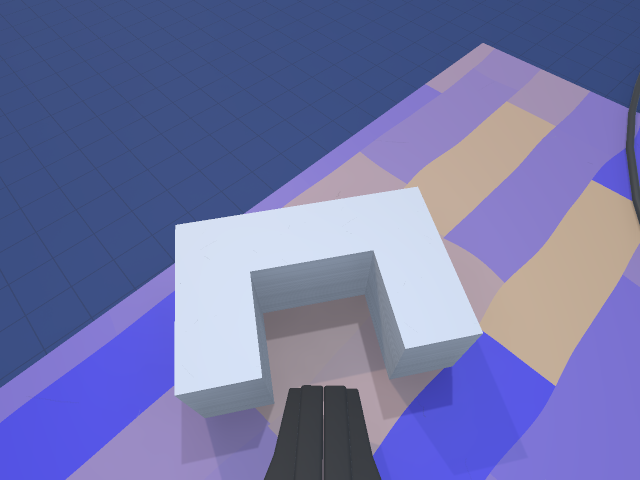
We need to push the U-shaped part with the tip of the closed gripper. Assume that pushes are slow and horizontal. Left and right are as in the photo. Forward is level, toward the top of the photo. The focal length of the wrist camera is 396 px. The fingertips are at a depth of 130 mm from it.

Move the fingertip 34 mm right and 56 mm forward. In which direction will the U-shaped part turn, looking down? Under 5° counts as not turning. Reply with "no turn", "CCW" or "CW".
CCW

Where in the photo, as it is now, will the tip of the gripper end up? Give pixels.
(406, 255)

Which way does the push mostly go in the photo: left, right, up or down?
up
